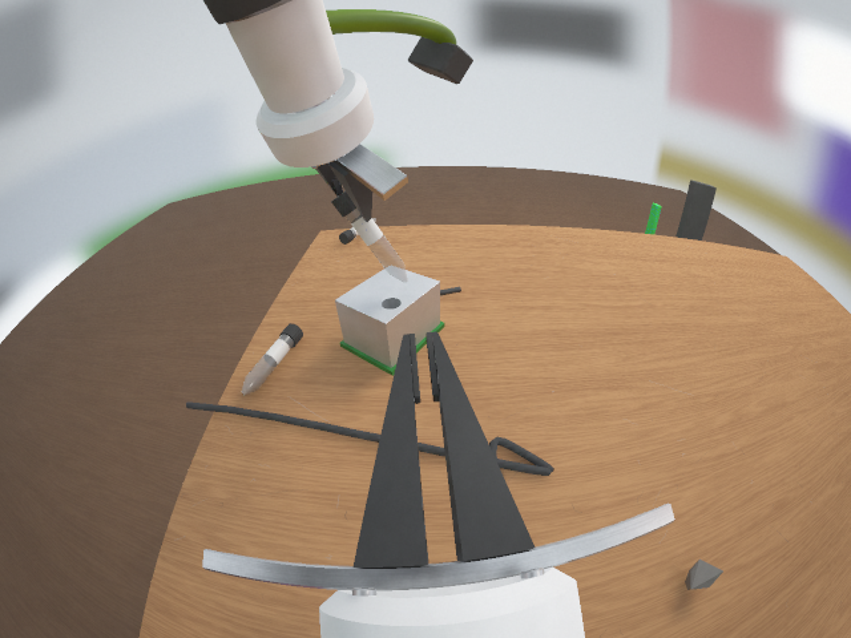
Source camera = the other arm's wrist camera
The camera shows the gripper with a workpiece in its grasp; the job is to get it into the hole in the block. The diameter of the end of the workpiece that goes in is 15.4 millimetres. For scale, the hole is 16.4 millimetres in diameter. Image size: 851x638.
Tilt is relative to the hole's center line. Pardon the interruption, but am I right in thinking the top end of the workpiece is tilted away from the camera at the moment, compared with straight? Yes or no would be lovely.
Yes
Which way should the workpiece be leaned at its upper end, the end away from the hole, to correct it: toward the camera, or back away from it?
Toward the camera
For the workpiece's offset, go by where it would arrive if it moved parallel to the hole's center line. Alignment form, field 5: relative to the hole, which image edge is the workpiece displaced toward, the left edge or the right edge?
Right edge
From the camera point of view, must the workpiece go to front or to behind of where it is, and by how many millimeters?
To front, 11.8 mm
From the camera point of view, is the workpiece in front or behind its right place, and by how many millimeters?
Behind, 11.8 mm
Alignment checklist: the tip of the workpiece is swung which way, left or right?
right
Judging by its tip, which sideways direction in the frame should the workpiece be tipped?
Left
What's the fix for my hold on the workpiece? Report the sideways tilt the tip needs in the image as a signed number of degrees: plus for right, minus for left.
-30.0°
